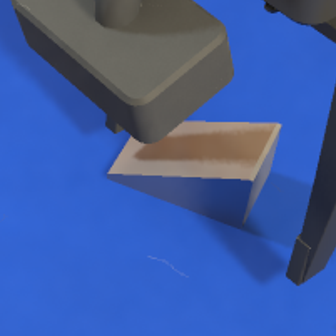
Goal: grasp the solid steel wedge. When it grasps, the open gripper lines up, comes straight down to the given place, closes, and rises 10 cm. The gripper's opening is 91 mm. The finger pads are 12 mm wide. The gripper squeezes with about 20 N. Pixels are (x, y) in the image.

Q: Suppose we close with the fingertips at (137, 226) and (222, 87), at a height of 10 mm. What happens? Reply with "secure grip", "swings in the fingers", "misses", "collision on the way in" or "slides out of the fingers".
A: secure grip
